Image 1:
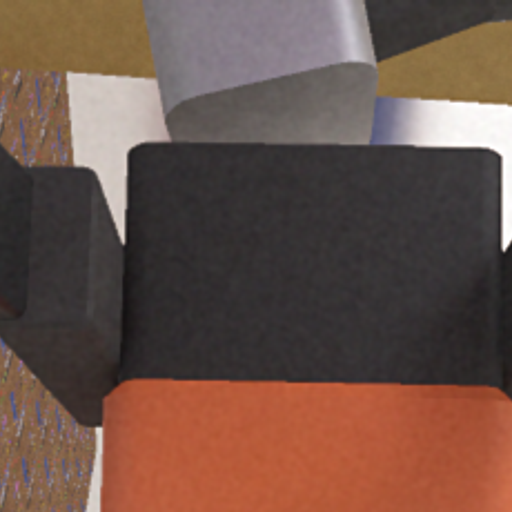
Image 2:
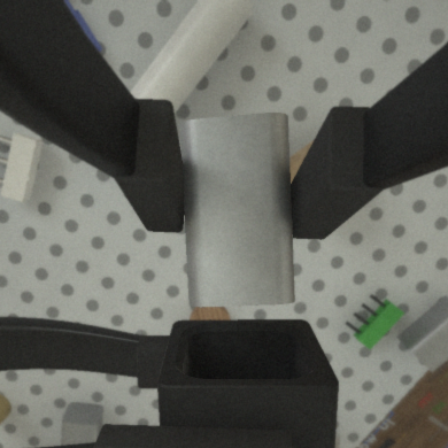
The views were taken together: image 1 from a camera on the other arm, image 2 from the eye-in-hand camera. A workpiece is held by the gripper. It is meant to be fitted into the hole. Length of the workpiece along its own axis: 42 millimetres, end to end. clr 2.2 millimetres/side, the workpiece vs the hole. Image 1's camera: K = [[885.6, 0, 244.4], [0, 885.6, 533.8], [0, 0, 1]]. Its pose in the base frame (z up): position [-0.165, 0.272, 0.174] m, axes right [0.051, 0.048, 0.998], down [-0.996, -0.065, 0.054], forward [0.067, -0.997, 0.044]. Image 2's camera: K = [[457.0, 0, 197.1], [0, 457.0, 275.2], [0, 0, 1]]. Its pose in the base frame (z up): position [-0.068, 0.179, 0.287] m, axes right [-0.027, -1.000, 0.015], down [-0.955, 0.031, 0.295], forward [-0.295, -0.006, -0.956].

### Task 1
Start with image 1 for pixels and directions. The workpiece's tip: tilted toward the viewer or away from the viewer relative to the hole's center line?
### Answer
Away
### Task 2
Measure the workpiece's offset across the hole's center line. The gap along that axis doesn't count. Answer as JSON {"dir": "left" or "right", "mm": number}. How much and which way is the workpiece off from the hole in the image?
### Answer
{"dir": "left", "mm": 4.1}
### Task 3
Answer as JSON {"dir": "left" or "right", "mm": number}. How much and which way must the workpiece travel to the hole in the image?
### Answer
{"dir": "right", "mm": 4.1}
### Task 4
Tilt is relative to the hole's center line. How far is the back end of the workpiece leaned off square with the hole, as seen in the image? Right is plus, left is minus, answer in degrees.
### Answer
-12°
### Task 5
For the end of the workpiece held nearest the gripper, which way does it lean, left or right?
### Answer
left
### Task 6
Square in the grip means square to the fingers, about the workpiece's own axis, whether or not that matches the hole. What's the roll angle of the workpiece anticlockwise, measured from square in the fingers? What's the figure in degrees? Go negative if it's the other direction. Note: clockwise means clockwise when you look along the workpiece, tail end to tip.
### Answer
-5
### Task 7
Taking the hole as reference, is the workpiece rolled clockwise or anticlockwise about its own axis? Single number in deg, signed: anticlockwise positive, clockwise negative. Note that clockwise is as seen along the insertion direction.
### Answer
-4
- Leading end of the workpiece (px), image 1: x=274, y=132
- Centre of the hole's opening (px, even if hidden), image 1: x=305, y=222
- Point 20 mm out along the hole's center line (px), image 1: x=308, y=64
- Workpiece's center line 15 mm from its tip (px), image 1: x=251, y=15
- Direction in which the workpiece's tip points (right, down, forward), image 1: [0.18, 0.98, -0.03]
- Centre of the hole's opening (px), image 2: x=243, y=347
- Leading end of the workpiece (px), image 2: x=242, y=299
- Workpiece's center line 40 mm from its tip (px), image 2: x=235, y=137
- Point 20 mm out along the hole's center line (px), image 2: x=243, y=269
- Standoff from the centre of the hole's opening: 11.2 mm
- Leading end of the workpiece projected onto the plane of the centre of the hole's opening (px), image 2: x=242, y=340
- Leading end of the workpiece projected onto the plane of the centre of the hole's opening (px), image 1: x=272, y=221
